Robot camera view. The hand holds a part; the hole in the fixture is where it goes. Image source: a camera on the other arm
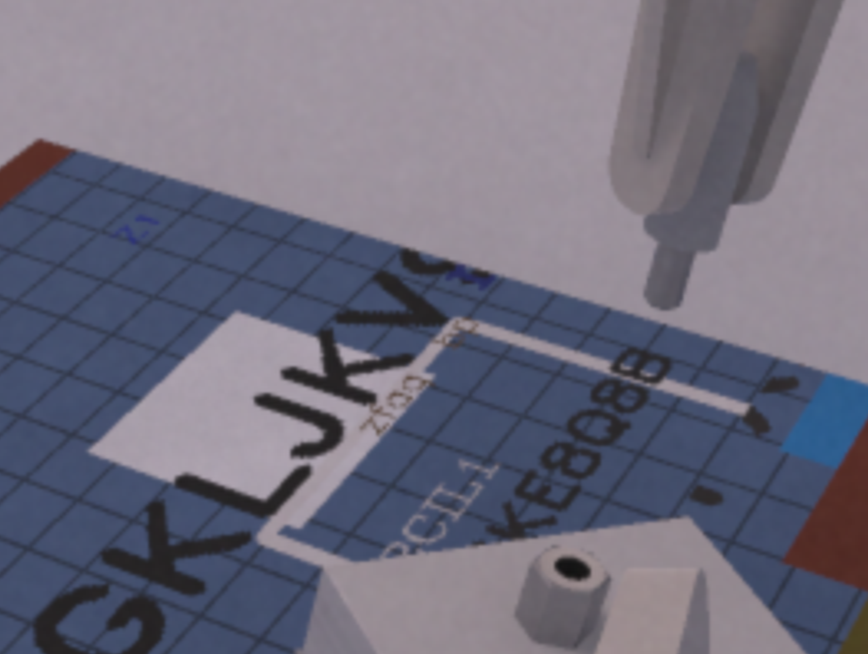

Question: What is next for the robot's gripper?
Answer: Swing the part's rear end 2.5° to the right, pivoting on its tip. Move the part 2.4 mm toward the viewer. Then push it straight in.

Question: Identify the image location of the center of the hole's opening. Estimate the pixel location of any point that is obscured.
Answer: (572, 568)

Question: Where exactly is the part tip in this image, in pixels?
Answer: (660, 303)

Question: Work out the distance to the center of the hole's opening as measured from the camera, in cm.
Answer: 24.8 cm

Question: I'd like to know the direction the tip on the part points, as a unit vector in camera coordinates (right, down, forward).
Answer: [-0.30, 0.82, 0.49]

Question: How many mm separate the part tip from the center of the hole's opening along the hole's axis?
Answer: 46.3 mm

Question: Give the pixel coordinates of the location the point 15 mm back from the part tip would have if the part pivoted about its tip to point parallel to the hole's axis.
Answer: (692, 209)

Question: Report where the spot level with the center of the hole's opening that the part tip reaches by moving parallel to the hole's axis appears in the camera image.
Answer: (573, 559)
